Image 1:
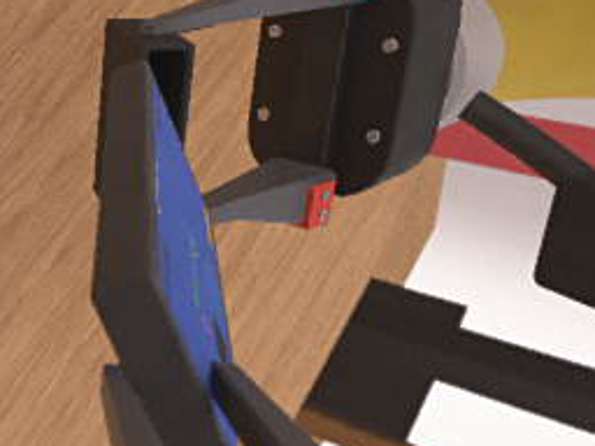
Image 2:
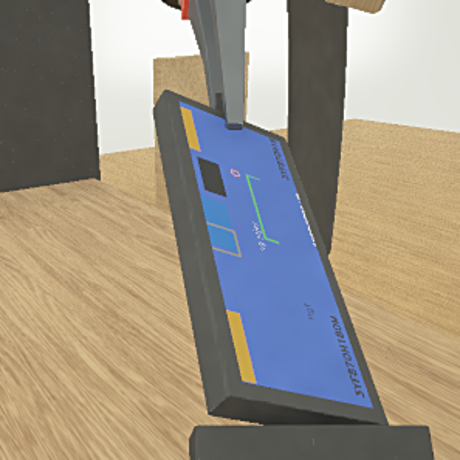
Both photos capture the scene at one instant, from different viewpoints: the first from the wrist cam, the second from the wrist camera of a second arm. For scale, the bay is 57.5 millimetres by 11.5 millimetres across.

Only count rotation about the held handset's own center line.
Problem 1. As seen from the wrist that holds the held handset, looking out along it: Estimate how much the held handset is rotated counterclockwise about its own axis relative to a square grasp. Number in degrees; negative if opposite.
27
